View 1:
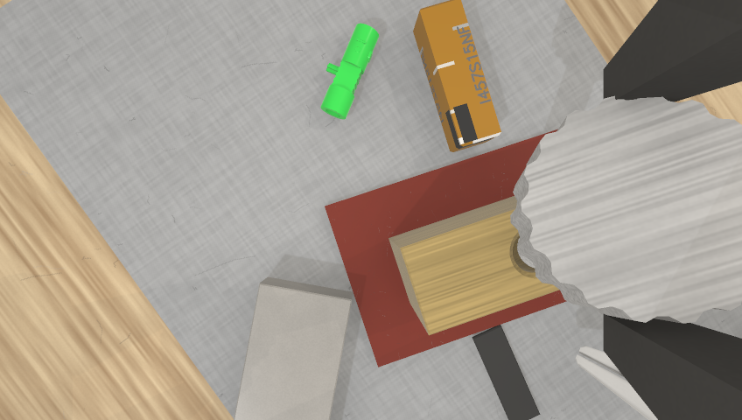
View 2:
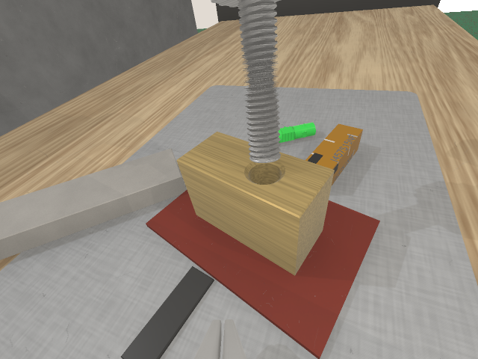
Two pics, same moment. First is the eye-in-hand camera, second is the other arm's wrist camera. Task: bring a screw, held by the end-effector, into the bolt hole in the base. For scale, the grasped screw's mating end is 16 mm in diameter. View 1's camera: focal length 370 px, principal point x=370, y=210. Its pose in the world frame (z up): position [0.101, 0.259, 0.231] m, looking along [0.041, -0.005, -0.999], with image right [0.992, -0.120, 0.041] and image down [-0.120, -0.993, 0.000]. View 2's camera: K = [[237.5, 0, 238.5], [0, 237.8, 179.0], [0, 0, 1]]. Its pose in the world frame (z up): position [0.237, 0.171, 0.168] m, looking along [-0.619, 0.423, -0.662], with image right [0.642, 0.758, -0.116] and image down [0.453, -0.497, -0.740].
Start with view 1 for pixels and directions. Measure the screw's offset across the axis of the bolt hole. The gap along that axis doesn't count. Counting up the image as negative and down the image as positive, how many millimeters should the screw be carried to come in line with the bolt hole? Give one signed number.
+2 mm

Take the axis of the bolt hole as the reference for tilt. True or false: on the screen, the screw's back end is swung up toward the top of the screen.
True

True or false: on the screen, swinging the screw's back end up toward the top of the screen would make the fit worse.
True

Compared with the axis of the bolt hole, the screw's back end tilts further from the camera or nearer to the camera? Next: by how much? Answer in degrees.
nearer, 17 degrees

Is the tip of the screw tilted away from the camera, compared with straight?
Yes

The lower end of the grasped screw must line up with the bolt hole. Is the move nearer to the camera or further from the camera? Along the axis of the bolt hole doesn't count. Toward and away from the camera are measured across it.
further

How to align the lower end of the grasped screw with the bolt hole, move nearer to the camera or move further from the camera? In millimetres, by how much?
further, 2 mm

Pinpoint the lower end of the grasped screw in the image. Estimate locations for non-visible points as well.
x=538, y=248

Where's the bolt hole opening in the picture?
x=536, y=251

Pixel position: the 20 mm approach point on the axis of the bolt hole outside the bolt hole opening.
x=565, y=258

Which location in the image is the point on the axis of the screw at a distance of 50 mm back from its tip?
x=583, y=229

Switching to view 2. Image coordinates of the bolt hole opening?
x=264, y=170

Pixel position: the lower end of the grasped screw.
x=264, y=158

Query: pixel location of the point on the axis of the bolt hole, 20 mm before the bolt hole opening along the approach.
x=262, y=137

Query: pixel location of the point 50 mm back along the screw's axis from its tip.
x=259, y=45

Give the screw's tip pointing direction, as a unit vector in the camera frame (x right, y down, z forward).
[0.09, 0.92, 0.39]

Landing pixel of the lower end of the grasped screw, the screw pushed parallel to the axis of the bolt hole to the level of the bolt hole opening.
x=265, y=167

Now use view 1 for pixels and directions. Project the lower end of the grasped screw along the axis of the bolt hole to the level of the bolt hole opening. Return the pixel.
x=531, y=246
